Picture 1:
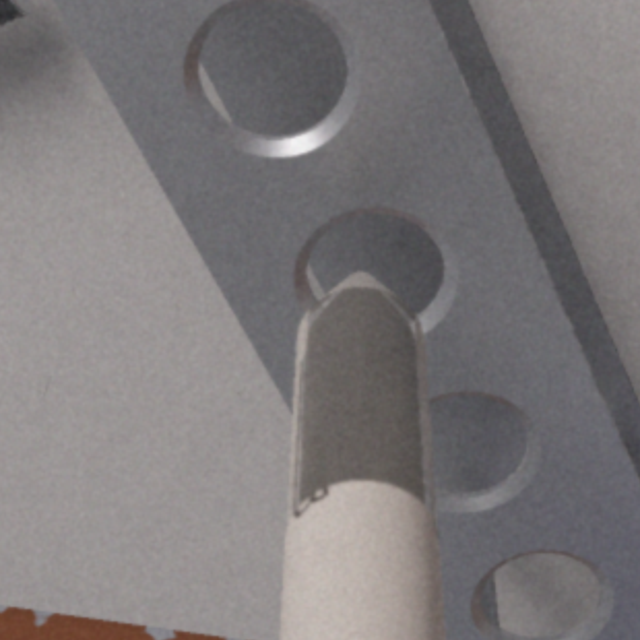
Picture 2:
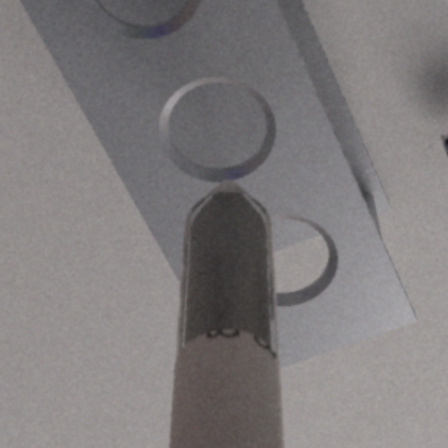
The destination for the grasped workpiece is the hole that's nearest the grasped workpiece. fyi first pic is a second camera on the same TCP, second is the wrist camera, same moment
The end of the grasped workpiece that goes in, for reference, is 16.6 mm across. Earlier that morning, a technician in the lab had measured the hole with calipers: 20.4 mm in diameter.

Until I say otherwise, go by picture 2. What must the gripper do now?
Move the grasped workpiece 2 mm left and 7 mm closer to the camera. Then guide it straight in.
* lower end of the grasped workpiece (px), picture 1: [360, 284]
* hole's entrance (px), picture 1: [375, 279]
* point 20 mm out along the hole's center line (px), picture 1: [377, 356]
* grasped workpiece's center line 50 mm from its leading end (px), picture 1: [361, 508]
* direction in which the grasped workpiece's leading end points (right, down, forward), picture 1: [0.00, -0.54, 0.84]
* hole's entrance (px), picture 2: [217, 130]
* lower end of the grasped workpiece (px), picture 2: [228, 188]
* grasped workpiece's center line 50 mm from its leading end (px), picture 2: [227, 347]
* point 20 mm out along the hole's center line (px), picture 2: [216, 178]
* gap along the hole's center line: 12 mm
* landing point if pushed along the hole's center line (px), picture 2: [228, 159]
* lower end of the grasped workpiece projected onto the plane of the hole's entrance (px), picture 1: [360, 240]
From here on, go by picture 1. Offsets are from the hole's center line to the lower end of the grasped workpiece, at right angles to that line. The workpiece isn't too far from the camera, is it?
No, it isn't.
